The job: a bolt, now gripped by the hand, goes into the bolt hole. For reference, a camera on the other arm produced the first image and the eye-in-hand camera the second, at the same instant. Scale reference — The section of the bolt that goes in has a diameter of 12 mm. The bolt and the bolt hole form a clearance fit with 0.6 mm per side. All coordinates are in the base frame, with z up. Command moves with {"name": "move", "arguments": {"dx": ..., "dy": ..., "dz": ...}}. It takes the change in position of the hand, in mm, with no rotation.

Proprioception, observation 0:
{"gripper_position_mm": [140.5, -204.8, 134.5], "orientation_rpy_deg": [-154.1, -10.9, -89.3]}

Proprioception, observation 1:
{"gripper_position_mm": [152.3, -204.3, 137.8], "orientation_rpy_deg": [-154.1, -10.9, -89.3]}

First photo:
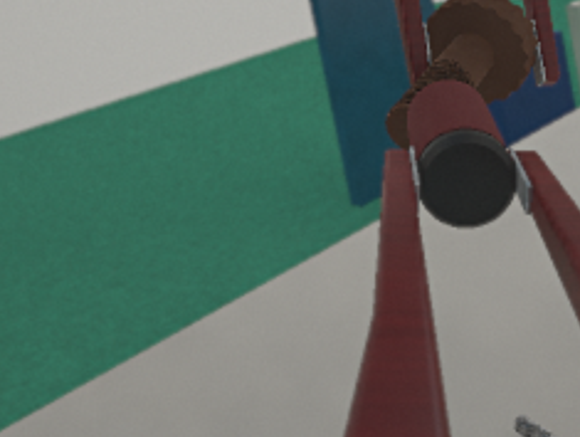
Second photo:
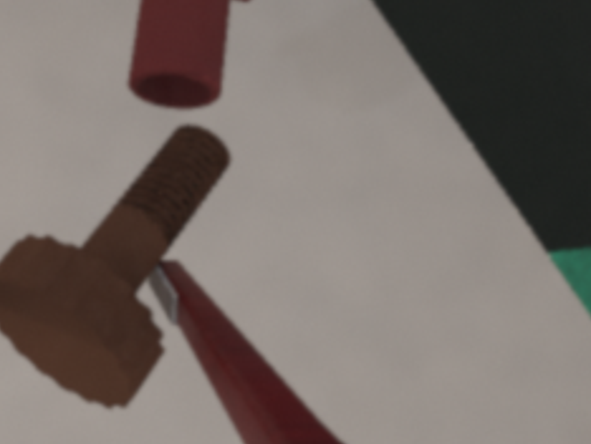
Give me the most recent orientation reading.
[-154.1, -10.9, -89.3]
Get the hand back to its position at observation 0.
{"name": "move", "arguments": {"dx": -11.8, "dy": -0.5, "dz": -3.3}}
